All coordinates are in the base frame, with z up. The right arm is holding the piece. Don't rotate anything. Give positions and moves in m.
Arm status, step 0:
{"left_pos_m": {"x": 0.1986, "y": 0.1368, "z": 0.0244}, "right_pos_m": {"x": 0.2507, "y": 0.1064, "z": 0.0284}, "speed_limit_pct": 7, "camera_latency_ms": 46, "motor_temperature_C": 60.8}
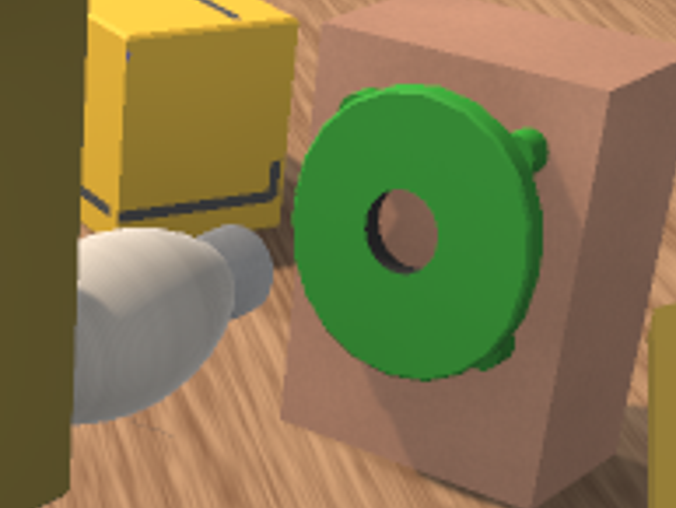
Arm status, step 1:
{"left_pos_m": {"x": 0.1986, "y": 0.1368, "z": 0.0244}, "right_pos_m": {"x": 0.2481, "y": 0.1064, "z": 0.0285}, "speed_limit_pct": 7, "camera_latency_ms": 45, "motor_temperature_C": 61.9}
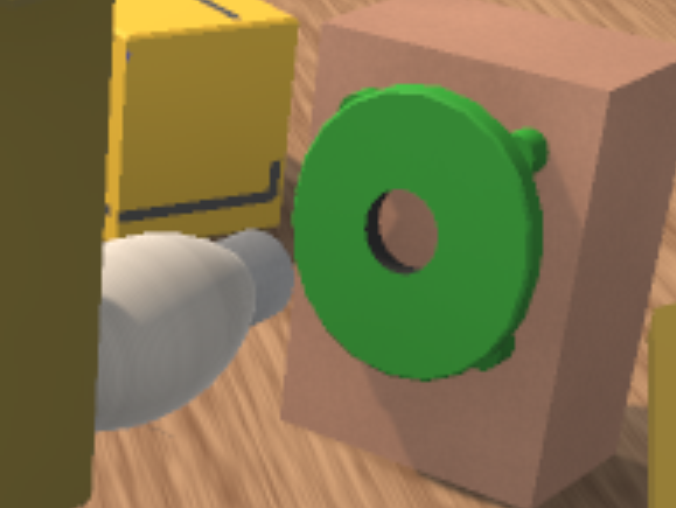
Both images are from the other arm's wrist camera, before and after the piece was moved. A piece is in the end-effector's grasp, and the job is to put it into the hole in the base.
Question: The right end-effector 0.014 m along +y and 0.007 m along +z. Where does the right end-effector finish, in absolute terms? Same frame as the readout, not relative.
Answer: {"x": 0.2481, "y": 0.1204, "z": 0.0355}

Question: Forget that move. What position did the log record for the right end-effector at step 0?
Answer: {"x": 0.2507, "y": 0.1064, "z": 0.0284}

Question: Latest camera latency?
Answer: 45 ms
